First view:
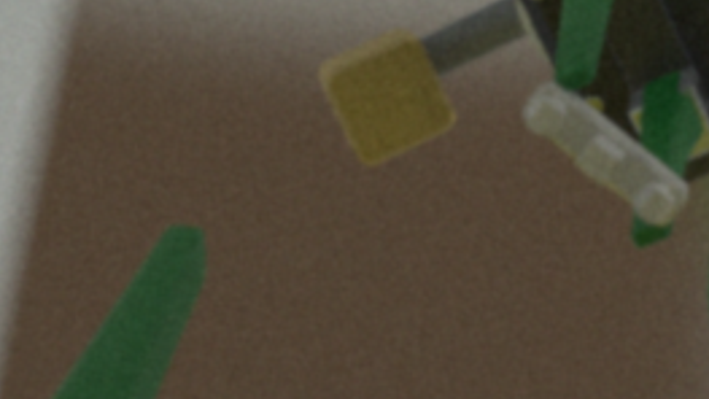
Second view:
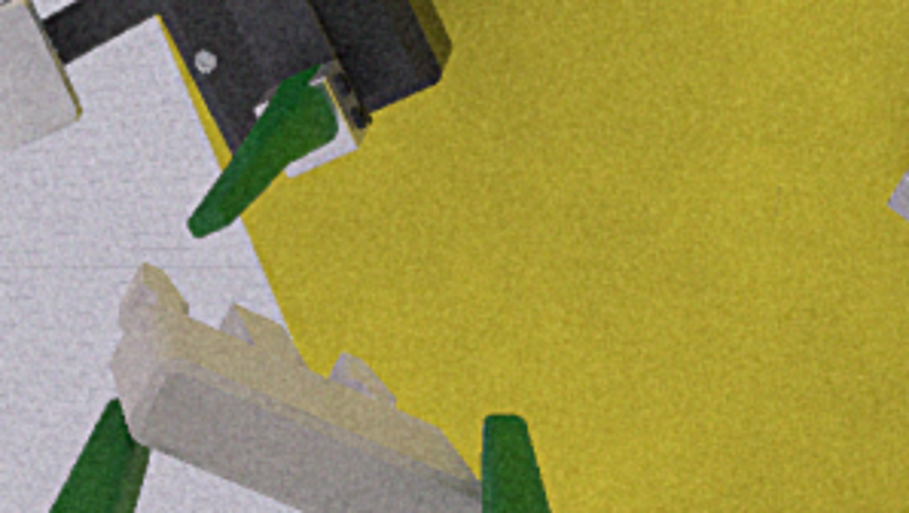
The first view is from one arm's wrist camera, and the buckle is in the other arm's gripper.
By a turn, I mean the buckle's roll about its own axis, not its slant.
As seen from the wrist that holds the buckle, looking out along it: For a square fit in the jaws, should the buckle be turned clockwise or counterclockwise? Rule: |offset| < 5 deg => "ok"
counterclockwise
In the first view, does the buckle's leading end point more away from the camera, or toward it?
toward
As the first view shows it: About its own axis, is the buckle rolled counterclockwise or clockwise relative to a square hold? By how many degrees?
counterclockwise, 26.3 deg
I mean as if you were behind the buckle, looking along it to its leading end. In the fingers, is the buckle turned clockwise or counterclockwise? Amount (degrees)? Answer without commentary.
clockwise, 26.3 deg
